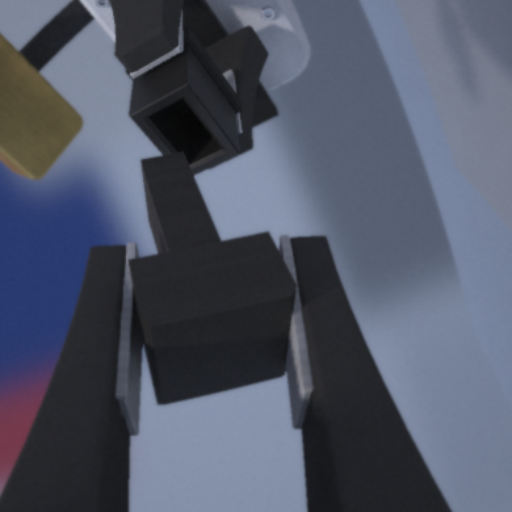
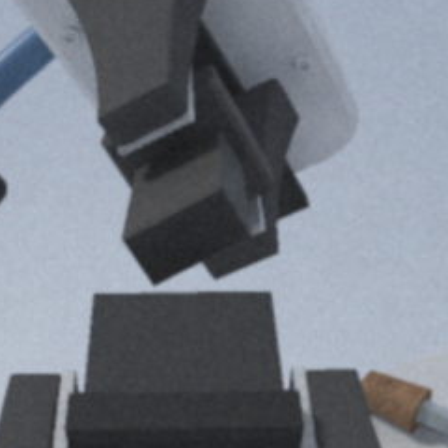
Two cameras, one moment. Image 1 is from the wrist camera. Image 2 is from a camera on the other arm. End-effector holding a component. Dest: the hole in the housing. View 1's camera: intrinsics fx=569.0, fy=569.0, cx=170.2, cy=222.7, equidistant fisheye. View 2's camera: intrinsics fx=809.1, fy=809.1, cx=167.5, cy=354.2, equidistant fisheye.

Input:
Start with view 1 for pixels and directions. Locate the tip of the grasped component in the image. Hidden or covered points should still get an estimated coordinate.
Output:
[164, 186]
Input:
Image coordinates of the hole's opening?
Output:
[186, 135]
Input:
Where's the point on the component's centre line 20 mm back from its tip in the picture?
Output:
[185, 246]
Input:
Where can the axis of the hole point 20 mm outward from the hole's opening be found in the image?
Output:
[186, 194]
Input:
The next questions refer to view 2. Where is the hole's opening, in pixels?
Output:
[183, 332]
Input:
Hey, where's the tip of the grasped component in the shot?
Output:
[186, 238]
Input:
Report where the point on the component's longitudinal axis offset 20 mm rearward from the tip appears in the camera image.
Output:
[188, 189]
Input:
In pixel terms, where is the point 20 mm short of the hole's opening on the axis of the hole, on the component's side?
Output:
[181, 241]
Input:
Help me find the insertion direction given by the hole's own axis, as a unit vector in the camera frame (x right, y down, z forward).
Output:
[0.00, 0.73, -0.69]
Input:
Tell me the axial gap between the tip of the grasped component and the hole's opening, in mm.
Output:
13.1
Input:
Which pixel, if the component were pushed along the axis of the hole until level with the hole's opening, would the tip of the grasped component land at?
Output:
[187, 300]
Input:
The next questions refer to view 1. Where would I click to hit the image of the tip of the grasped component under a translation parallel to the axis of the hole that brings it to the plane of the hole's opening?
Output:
[166, 148]
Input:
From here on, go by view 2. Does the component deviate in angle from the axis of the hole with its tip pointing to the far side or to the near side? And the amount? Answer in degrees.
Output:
14° to the near side
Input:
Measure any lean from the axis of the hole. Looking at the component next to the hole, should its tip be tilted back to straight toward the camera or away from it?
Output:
Its tip should be tilted back away from the camera.
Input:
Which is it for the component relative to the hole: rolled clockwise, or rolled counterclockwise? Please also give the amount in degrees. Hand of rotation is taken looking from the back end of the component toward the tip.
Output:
30° clockwise
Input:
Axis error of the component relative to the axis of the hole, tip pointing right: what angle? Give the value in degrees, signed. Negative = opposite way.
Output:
-1
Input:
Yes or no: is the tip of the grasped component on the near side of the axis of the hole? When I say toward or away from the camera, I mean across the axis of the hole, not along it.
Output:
yes
